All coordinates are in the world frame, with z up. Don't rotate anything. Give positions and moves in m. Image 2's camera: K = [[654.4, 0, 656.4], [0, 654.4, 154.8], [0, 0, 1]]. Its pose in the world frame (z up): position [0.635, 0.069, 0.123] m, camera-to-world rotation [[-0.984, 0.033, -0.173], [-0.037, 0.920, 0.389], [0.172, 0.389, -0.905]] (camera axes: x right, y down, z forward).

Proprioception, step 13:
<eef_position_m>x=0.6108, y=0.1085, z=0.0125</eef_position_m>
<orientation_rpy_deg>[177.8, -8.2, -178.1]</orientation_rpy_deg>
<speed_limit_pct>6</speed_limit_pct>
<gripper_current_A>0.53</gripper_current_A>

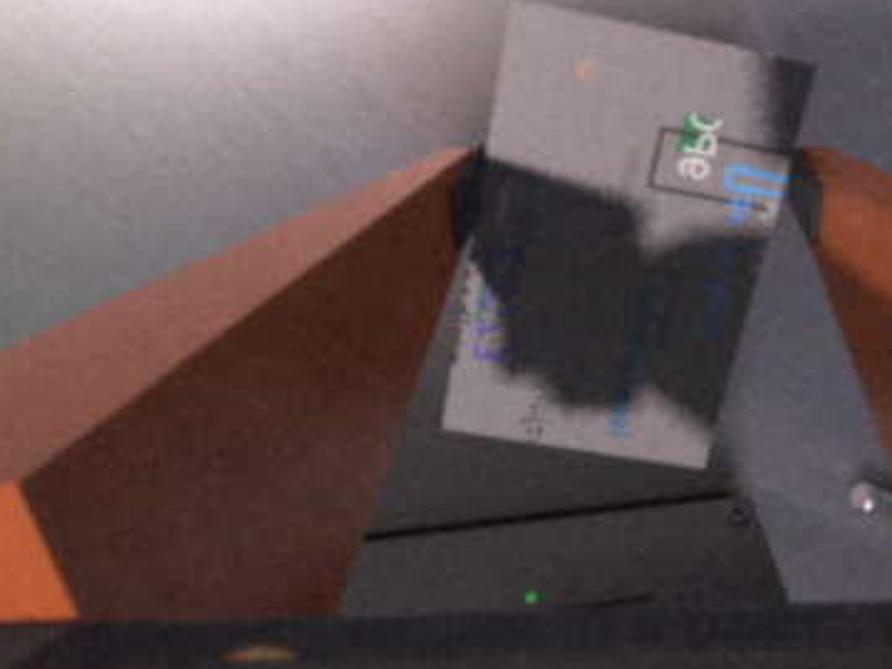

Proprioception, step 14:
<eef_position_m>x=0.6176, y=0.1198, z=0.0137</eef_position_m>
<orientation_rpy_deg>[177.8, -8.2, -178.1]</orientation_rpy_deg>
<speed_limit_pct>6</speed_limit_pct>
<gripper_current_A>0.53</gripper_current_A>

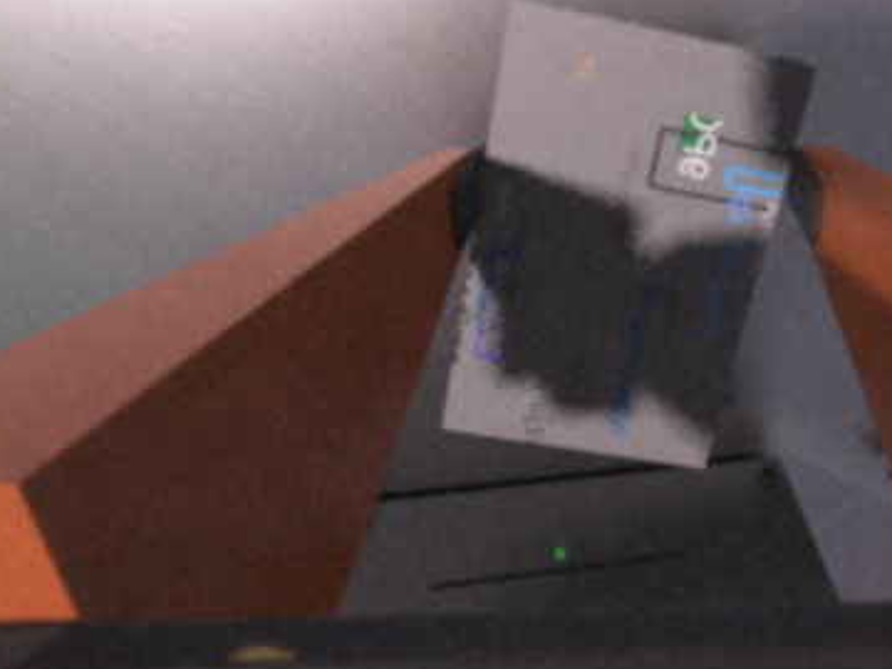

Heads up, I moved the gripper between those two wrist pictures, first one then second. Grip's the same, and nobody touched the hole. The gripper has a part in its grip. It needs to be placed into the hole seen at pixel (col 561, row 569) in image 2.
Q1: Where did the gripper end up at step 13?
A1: x=0.6108, y=0.1085, z=0.0125
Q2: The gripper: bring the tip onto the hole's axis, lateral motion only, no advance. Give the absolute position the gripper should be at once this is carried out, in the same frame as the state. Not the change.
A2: x=0.6210, y=0.1198, z=0.0178
